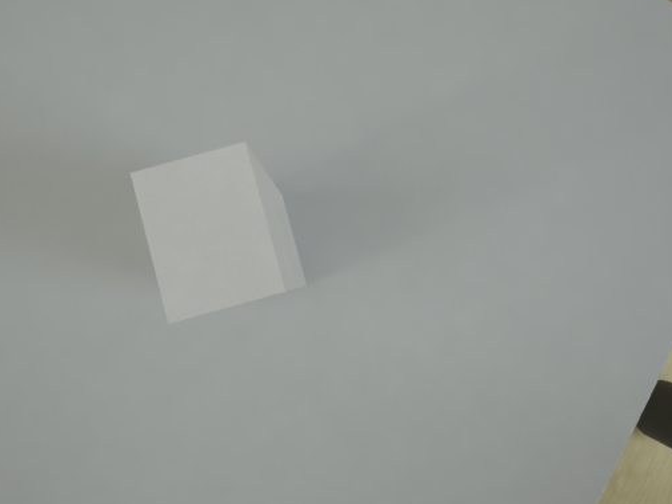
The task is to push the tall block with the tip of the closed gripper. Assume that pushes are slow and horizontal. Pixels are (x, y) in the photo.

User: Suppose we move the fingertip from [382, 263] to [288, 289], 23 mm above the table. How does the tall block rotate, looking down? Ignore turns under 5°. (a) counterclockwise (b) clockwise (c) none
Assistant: b
